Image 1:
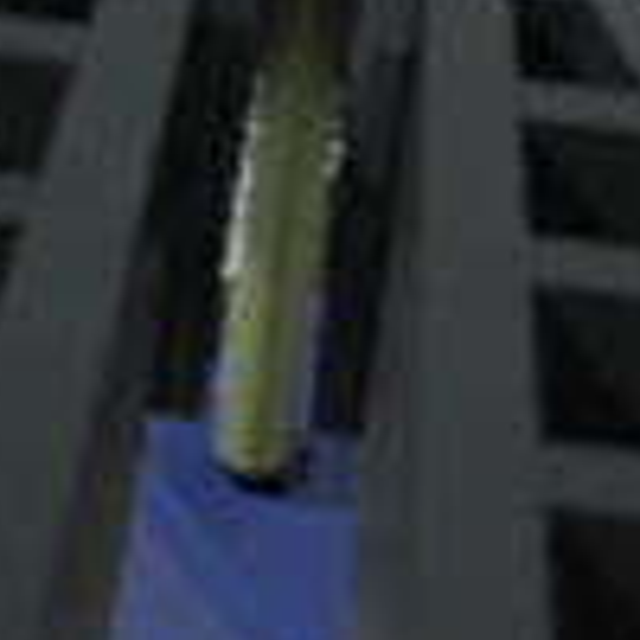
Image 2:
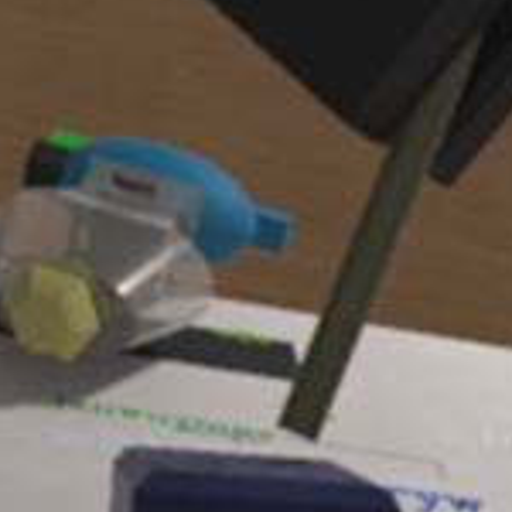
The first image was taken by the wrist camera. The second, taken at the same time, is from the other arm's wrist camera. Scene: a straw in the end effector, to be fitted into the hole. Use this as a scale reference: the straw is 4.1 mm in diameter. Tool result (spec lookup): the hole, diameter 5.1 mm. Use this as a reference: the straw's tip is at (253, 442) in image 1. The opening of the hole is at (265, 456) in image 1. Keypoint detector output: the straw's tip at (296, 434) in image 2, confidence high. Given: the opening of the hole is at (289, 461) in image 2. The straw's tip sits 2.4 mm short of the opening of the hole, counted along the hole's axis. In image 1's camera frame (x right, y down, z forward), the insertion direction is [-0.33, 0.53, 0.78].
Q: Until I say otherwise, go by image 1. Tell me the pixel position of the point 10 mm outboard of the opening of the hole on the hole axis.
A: (318, 377)
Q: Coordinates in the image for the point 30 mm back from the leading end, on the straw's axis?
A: (305, 38)
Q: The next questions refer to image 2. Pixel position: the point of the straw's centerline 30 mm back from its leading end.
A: (424, 117)
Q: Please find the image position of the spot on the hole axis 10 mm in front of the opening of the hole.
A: (298, 348)
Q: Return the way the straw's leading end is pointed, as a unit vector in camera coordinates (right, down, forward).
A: [-0.38, 0.91, 0.16]
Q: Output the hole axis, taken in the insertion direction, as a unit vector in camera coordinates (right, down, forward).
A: [-0.09, 0.98, 0.20]
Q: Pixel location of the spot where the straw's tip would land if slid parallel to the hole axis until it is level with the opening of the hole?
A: (294, 460)
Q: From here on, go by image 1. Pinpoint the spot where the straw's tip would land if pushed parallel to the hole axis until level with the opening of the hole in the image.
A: (242, 460)
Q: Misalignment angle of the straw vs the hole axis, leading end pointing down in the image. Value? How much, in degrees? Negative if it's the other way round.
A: +13.7
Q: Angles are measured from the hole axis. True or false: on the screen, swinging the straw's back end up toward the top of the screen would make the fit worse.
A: True
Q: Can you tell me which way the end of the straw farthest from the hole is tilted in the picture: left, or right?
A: Left
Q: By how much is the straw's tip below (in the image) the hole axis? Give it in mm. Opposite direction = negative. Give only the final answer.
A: 0
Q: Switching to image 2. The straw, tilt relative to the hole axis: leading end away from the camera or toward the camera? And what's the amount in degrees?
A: toward, 1.3°
